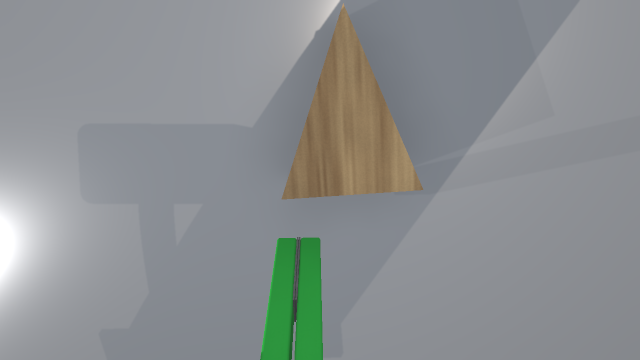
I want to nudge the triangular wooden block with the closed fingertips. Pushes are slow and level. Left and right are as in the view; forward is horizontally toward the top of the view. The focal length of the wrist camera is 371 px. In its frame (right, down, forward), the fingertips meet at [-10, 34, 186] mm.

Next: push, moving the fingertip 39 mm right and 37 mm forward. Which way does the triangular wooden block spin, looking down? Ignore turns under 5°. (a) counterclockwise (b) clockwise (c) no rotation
a

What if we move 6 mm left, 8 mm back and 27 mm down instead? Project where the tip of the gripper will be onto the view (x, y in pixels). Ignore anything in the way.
[290, 240]

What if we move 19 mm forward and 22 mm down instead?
[300, 199]

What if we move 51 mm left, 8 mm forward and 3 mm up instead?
[194, 234]
